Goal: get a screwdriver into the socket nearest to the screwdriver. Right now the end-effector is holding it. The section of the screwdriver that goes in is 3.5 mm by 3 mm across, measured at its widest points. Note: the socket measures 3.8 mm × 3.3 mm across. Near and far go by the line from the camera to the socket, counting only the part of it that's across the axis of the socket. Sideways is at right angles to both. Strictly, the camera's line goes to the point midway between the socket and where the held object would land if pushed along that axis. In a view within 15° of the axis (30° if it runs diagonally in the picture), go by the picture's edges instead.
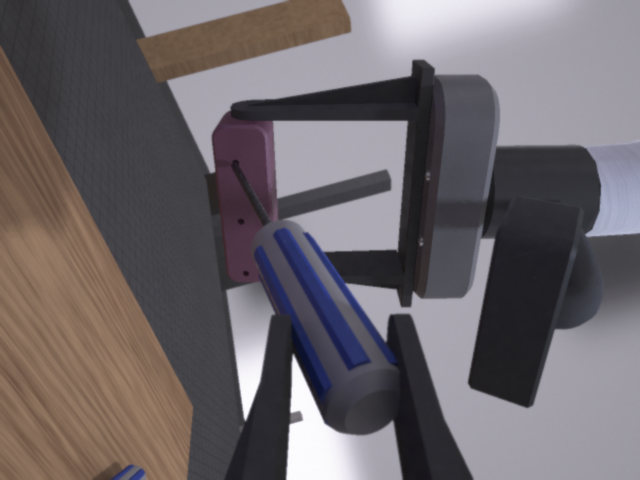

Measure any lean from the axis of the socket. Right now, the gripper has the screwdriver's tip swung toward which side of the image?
Left
